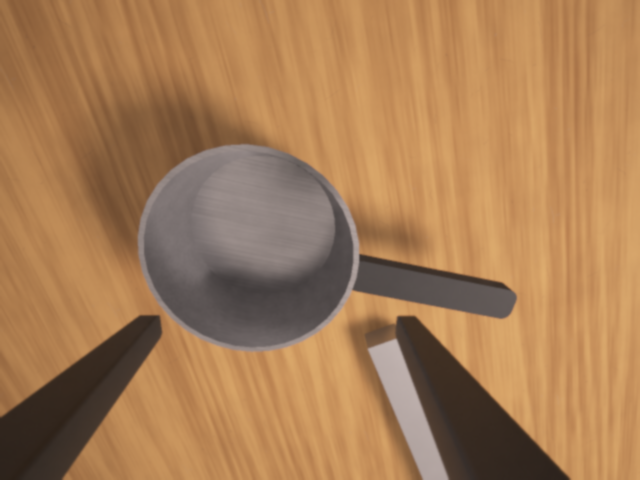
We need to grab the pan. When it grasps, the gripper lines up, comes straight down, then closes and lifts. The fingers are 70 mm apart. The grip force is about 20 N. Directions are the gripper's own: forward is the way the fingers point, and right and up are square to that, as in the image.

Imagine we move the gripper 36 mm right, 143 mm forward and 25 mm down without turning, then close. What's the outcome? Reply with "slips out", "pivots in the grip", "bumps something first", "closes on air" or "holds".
holds

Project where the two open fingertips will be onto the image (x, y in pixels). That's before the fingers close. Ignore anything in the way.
(300, 247) and (399, 248)

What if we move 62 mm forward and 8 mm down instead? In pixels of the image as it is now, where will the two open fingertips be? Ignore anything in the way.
(217, 268) and (366, 269)

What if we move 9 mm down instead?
(164, 350) and (393, 350)
